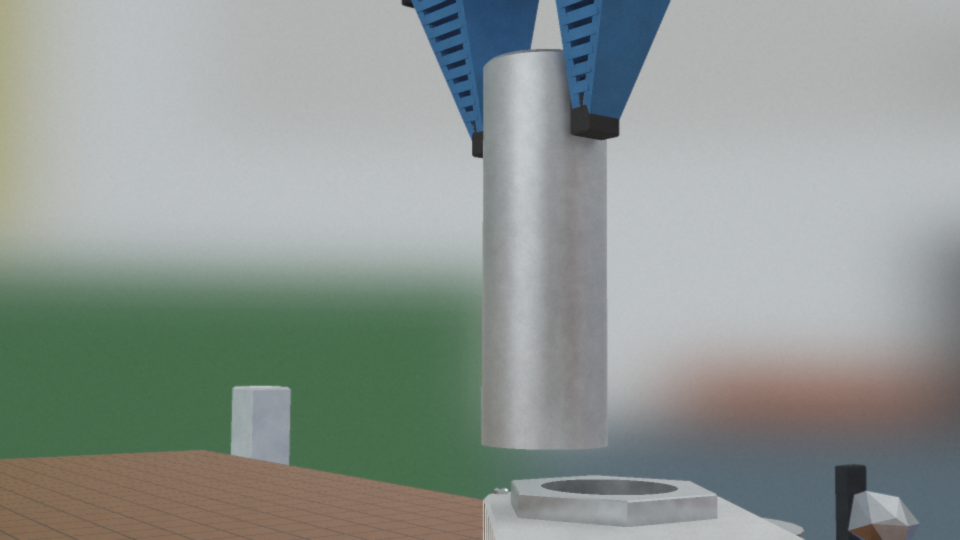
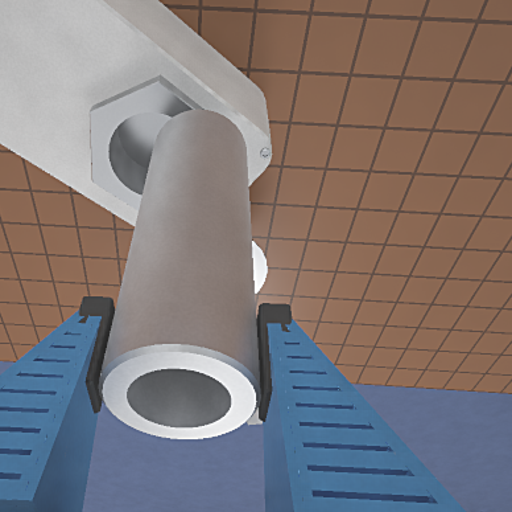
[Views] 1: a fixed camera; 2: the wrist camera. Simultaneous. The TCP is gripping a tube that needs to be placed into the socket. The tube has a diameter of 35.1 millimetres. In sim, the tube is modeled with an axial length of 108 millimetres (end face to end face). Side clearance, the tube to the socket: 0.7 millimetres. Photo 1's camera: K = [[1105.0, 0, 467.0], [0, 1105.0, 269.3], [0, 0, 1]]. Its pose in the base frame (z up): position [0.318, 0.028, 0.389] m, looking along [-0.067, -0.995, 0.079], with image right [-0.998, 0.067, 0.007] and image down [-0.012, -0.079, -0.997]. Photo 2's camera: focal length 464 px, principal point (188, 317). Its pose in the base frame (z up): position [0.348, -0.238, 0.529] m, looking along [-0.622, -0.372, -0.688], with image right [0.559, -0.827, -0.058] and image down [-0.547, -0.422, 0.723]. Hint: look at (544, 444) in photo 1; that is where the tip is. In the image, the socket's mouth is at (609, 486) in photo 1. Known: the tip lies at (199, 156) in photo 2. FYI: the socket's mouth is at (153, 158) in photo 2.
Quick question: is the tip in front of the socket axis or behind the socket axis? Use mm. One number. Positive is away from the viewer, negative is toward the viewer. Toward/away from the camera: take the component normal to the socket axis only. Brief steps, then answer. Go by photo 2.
Photo 2: tip at (199, 156), socket at (153, 158)
Photo 1: tip at (544, 444), socket at (609, 486)
Let g be the gap along the axis, d the offset away from photo 2's camera, and s the offset to the right in photo 2
s ≈ 17.5 mm
In photo 2 it looks -4.8 mm out along the axis: 0.48 g + 0.88 d - 0.08 s = -4.8
In photo 1 it looks 11.2 mm out along the axis: 0.99 g + 0.07 d + 0.09 s = 11.2
Solving: g = 10.4 mm, d = -9.5 mm
Final answer: -9.5
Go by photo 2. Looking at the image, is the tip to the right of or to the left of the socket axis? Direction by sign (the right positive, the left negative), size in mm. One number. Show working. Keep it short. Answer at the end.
Tip at (199, 156), socket at (153, 158)
Gap along the axis ≈ 10.3 mm
Pushed straight in, it lands at (201, 144)
Its miss has a component of 44.3 px to the right
Scale that way ≈ 2.54 px/mm
Offset = 44.3 / 2.54 = 17.4 mm
Final answer: 17.4
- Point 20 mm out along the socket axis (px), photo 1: (608, 411)
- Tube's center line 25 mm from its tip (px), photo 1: (544, 354)
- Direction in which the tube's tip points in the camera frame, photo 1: [-0.01, 1.00, -0.08]
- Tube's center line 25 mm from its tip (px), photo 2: (196, 192)
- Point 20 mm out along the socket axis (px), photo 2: (148, 184)
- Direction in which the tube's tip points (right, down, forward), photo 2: [0.06, -0.72, 0.69]
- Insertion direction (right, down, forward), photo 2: [0.06, -0.72, 0.69]
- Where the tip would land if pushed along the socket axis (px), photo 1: (544, 481)
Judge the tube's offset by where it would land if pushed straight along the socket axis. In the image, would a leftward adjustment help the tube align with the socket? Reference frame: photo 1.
No
